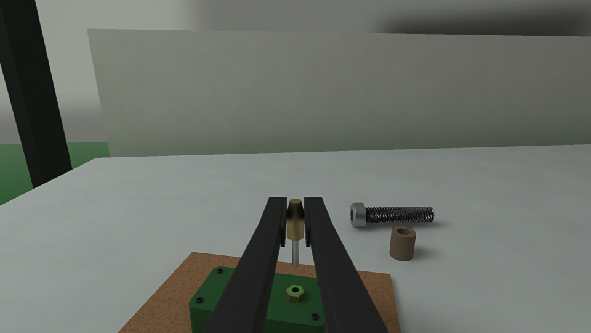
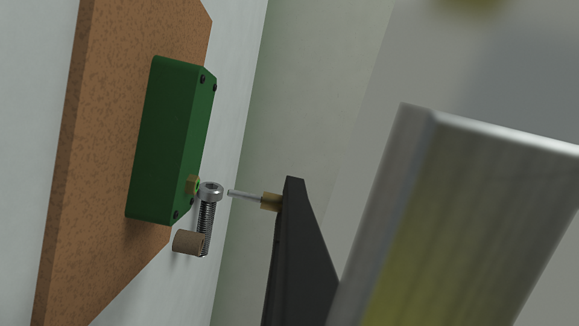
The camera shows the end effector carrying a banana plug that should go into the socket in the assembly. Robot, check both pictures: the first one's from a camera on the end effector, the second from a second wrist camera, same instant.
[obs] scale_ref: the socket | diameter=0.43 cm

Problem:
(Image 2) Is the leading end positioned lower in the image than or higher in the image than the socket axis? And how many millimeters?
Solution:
0.0 mm
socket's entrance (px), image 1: [295, 289]
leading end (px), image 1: [295, 265]
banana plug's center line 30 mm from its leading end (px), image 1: [295, 215]
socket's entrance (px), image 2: [197, 185]
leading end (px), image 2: [227, 192]
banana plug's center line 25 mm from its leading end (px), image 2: [274, 202]
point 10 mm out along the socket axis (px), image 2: [216, 189]
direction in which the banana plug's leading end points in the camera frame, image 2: [-0.97, -0.22, -0.06]
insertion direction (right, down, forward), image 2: [-0.97, -0.22, -0.07]
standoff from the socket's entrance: 15.9 mm
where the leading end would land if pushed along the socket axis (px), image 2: [197, 185]
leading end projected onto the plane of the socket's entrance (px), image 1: [295, 289]
